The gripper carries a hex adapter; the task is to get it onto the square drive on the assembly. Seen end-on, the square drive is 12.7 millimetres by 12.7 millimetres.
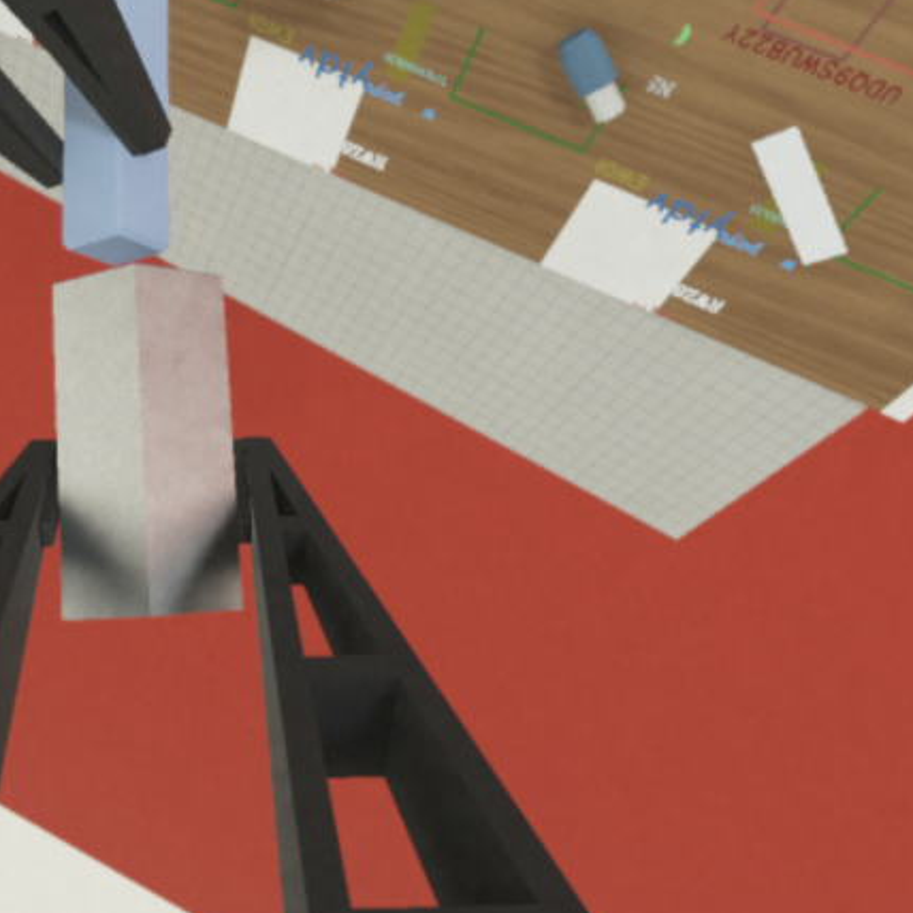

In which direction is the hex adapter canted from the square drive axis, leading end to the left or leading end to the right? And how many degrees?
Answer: left, 2°
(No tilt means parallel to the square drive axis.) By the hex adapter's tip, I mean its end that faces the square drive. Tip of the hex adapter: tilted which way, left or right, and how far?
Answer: 2° to the left
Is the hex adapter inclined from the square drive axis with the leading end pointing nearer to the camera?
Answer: no
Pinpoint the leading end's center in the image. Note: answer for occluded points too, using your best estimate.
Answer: (140, 294)
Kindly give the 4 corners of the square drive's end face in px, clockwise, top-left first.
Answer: (68, 249), (119, 234), (163, 252), (114, 265)
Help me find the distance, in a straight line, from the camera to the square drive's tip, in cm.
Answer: 14.9 cm
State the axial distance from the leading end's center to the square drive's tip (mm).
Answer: 7 mm
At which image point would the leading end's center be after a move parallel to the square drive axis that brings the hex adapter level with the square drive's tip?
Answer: (140, 250)
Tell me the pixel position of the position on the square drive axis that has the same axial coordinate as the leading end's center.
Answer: (116, 295)
